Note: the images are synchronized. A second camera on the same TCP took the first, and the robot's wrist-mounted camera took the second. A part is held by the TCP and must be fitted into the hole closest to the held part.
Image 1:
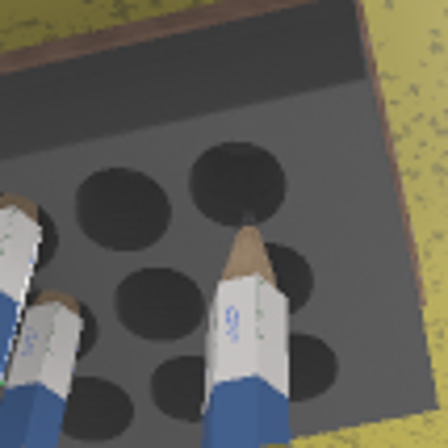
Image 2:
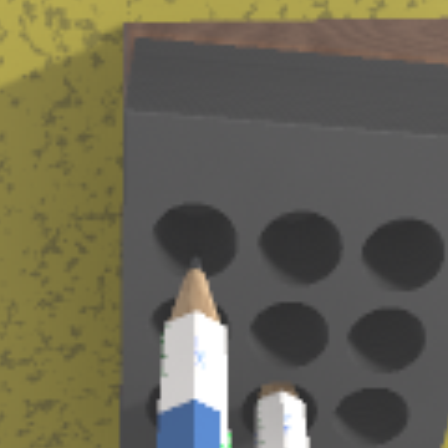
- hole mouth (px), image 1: x=237, y=185
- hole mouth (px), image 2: x=194, y=242

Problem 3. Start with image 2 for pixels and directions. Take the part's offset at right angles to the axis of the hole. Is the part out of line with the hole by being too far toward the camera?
Yes

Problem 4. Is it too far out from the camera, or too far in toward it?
Too far in toward the camera, 1.9 mm.
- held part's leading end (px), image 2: x=195, y=259

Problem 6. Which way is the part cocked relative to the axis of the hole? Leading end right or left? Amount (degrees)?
0°

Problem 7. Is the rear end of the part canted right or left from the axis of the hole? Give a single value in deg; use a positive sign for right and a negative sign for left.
0
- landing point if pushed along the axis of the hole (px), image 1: x=249, y=183
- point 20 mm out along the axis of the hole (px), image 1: x=235, y=255
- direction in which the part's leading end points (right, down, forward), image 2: [-0.07, -0.62, 0.78]
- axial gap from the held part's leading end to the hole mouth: 9.0 mm

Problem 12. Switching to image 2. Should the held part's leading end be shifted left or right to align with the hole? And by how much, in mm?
left, 0.2 mm
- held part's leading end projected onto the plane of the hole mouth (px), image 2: x=196, y=232
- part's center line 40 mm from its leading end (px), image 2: x=193, y=407
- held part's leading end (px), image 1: x=249, y=213
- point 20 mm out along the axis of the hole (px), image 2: x=192, y=304
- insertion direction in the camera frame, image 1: [-0.06, -0.62, 0.78]
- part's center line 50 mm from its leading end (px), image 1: x=245, y=435

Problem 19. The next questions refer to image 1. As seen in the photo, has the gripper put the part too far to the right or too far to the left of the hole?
It has put it too far to the right.
